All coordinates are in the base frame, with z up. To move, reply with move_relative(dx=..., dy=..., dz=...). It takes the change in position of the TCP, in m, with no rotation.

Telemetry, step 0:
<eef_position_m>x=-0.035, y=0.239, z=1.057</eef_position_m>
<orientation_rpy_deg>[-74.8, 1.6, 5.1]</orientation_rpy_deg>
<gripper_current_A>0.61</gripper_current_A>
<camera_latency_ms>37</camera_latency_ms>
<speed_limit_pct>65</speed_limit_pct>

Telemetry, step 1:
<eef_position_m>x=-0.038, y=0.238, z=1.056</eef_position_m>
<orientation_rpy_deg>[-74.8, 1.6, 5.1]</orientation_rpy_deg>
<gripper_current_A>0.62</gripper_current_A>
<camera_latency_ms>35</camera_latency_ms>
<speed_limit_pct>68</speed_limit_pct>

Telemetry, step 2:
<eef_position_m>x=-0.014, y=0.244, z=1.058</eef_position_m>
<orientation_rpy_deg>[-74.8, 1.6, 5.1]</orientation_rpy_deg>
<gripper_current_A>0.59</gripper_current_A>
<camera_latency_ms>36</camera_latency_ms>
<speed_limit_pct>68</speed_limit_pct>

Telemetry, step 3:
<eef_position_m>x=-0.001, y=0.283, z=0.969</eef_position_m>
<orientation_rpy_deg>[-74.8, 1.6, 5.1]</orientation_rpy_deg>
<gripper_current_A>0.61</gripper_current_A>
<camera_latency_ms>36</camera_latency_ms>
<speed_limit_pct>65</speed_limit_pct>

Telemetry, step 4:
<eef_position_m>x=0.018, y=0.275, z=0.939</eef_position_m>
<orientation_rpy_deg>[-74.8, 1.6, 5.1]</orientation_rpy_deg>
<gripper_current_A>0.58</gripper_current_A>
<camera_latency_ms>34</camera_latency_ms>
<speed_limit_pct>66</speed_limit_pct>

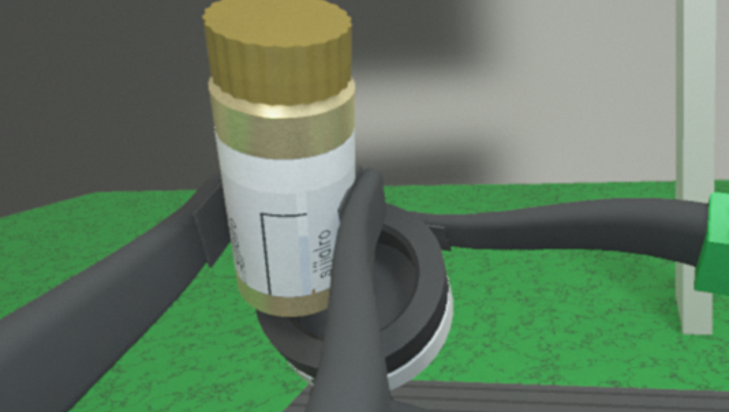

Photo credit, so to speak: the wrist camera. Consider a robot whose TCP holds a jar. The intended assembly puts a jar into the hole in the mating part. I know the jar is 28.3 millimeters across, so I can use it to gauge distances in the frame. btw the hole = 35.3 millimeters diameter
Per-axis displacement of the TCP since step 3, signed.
x=0.019, y=-0.008, z=-0.030
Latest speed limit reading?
66%
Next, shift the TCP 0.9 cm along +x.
move_relative(dx=0.009, dy=0.000, dz=0.000)
